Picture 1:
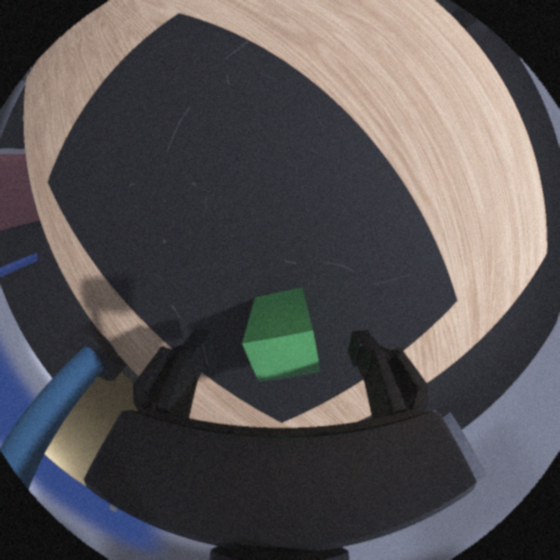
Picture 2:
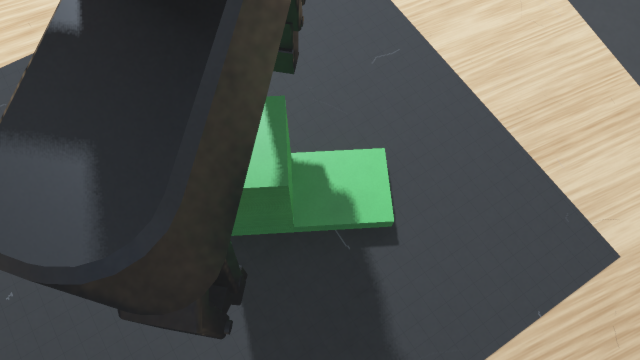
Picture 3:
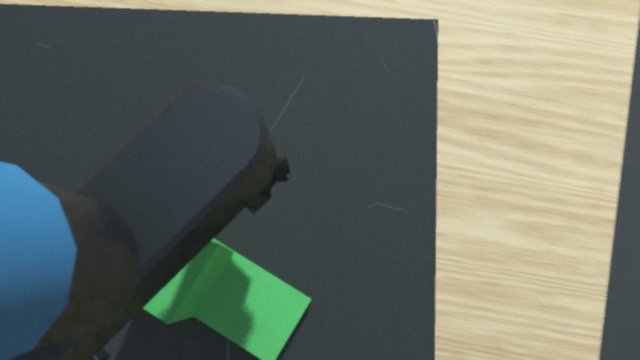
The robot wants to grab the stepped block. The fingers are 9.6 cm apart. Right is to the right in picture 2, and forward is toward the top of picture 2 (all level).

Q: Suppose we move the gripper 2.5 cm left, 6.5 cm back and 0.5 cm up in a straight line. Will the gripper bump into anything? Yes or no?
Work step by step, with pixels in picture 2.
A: Path of the gripper's tip: (252, 162) to (172, 314)
Height above the table: 4.8 cm to 5.3 cm
After 2.5 cm, a finger hits the stepped block at (269, 96).
Answer: Yes
